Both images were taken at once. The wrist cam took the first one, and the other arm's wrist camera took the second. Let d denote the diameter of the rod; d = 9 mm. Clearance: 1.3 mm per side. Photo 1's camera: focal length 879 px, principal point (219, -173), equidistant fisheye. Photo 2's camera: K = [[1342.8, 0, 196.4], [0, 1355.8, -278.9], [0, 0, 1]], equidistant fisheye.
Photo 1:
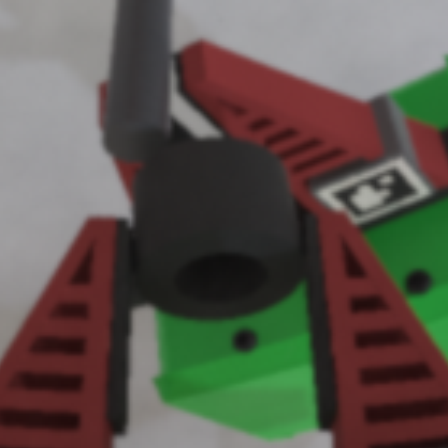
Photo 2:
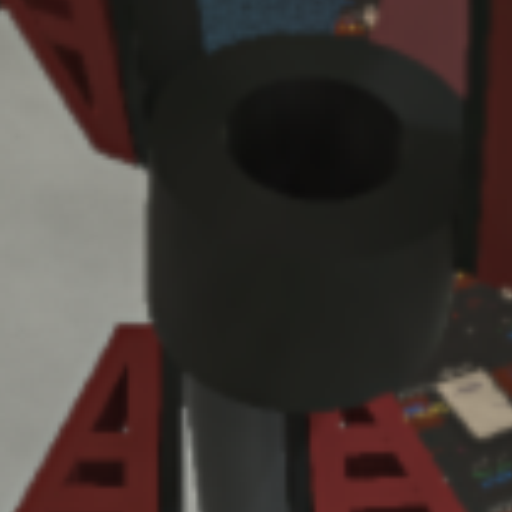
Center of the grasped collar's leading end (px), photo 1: (209, 186)
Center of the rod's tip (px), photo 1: (135, 143)
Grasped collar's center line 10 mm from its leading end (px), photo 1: (216, 244)
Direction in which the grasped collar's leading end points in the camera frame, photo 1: [-0.10, -0.44, 0.89]
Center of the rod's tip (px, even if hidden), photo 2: (222, 216)
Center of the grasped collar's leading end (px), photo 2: (297, 295)
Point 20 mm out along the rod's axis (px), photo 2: (208, 13)
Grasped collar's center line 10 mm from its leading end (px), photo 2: (309, 196)
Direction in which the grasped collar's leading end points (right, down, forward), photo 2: [-0.03, 0.90, 0.43]
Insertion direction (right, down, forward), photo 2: [0.06, 0.90, 0.44]
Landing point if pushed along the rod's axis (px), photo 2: (297, 317)
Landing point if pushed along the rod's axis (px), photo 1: (209, 172)

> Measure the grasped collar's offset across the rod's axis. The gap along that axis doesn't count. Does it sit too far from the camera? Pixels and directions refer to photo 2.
No.

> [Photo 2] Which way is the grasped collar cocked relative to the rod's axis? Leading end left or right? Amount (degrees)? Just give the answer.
5° left
